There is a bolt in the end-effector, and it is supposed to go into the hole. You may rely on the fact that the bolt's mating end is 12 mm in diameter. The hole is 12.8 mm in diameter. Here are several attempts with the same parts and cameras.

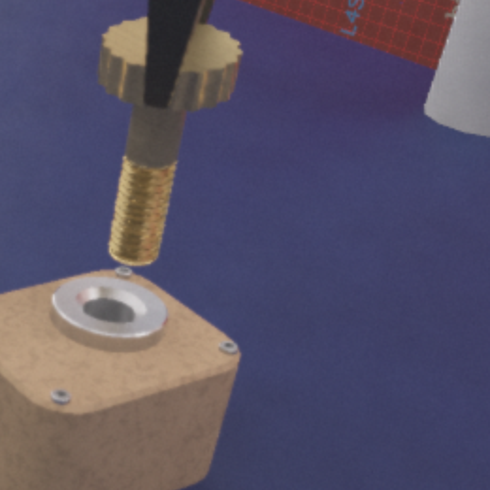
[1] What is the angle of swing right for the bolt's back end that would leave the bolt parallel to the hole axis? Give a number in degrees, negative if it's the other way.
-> 1
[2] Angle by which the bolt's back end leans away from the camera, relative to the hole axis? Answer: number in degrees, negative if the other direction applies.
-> -6
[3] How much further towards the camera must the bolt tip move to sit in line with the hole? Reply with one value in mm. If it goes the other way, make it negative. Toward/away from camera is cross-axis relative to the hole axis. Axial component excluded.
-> 6
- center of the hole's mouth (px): (110, 304)

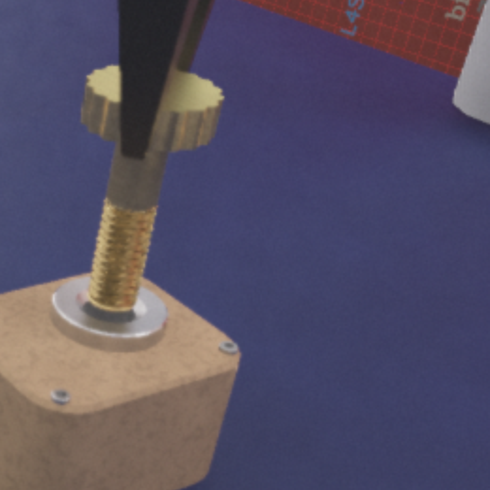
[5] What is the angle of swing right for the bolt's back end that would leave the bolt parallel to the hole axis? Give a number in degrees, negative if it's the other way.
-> 0
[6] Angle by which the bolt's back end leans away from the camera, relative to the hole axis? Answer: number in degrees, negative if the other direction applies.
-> 0
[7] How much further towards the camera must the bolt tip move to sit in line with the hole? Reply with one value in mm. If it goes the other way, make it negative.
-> -2
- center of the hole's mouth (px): (110, 304)

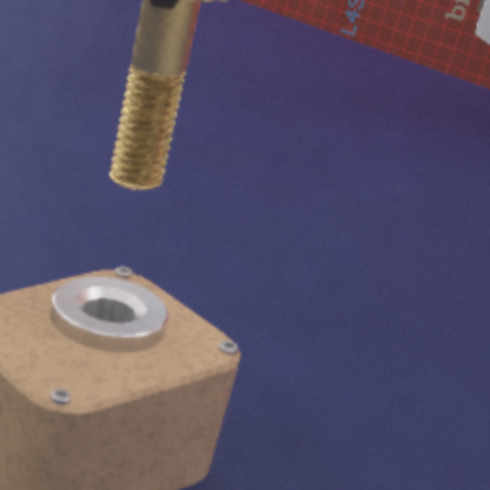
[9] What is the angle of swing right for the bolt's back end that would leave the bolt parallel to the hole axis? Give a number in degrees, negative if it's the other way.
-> 0
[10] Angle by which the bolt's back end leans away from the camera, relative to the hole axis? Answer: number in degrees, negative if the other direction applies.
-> 0
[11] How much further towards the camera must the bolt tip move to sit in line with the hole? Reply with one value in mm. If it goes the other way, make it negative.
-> 0
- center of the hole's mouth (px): (110, 304)

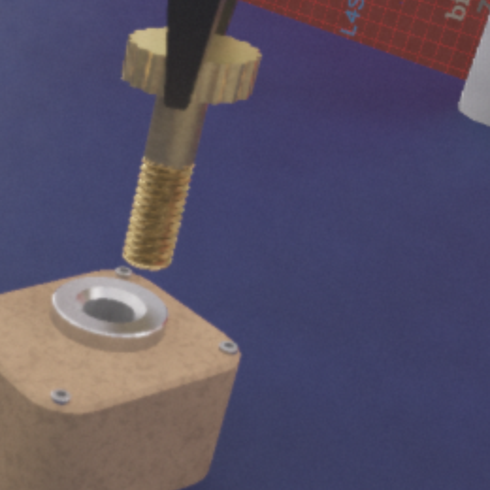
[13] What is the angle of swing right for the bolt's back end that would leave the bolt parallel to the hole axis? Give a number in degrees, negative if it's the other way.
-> 0
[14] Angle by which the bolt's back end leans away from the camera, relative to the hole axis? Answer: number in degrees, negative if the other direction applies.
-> 3
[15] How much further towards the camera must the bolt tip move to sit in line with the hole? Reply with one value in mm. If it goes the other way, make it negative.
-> 11
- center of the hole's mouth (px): (110, 304)

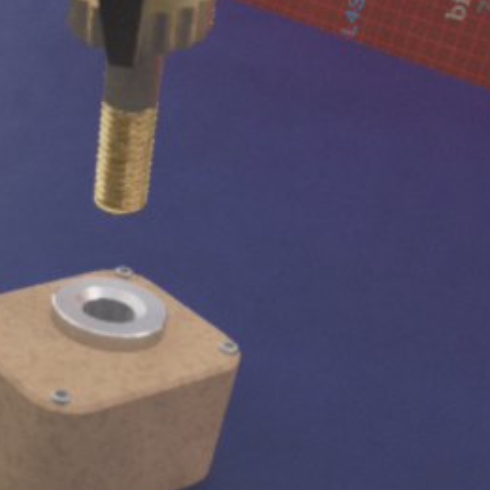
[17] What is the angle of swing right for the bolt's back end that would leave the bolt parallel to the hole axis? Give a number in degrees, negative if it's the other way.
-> 4
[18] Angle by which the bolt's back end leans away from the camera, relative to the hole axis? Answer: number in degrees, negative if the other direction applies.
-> -11
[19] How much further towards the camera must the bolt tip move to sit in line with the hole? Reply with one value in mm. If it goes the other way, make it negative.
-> 1
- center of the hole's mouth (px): (110, 304)

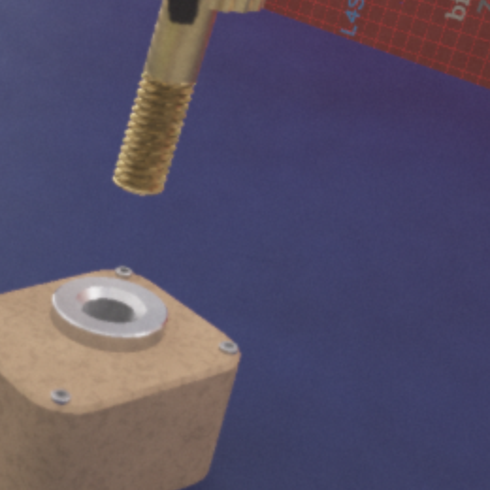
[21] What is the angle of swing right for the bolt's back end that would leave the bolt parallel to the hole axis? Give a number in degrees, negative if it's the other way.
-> -5
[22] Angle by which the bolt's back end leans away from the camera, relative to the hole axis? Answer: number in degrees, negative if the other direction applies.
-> 3
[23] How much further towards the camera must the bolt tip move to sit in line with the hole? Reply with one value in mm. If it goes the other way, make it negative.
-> 5
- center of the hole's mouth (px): (110, 304)

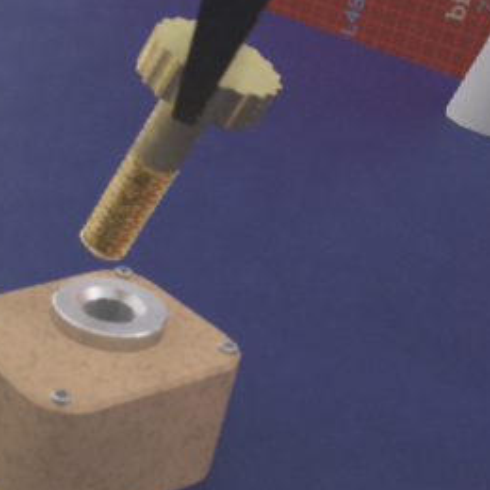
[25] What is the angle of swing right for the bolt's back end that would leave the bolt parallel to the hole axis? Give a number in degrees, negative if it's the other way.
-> -18
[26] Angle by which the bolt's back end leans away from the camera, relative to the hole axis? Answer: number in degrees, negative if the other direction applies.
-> -5
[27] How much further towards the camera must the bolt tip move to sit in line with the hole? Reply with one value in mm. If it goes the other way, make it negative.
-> 4
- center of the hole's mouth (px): (110, 304)
